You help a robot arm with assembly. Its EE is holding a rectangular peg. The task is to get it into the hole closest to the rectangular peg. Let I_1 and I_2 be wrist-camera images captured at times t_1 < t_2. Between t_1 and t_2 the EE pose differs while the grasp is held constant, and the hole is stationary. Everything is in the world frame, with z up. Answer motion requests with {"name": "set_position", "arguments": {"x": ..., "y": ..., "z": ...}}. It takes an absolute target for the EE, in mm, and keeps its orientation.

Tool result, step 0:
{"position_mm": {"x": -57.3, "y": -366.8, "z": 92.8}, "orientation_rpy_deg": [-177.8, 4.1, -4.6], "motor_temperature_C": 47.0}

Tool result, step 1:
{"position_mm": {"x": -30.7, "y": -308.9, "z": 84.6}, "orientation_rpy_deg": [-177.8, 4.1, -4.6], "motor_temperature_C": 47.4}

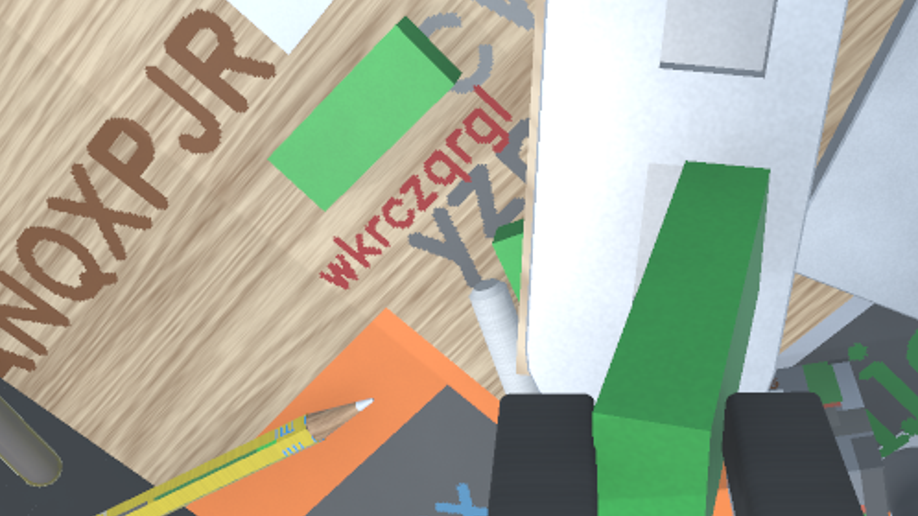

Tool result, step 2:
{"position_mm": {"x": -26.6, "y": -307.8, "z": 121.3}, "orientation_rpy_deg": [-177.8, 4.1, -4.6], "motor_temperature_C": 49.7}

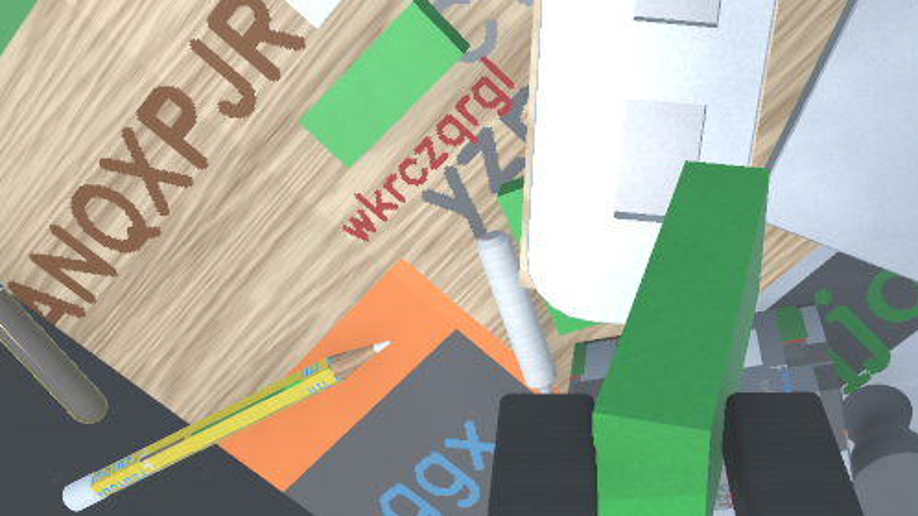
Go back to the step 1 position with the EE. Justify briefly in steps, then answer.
Now at {"x": -26.6, "y": -307.8, "z": 121.3}
Move by {"x": -4.1, "y": -1.1, "z": -36.7}
x: -26.6 - 4.1 = -30.7
y: -307.8 - 1.1 = -308.9
z: 121.3 - 36.7 = 84.6
So: {"name": "set_position", "arguments": {"x": -30.7, "y": -308.9, "z": 84.6}}

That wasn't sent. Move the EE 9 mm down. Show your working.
Now at {"x": -26.6, "y": -307.8, "z": 121.3}
Move by {"x": 0.0, "y": 0.0, "z": -9.0}
x: -26.6 + 0.0 = -26.6
y: -307.8 + 0.0 = -307.8
z: 121.3 - 9.0 = 112.3
So: {"name": "set_position", "arguments": {"x": -26.6, "y": -307.8, "z": 112.3}}

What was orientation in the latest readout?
[-177.8, 4.1, -4.6]
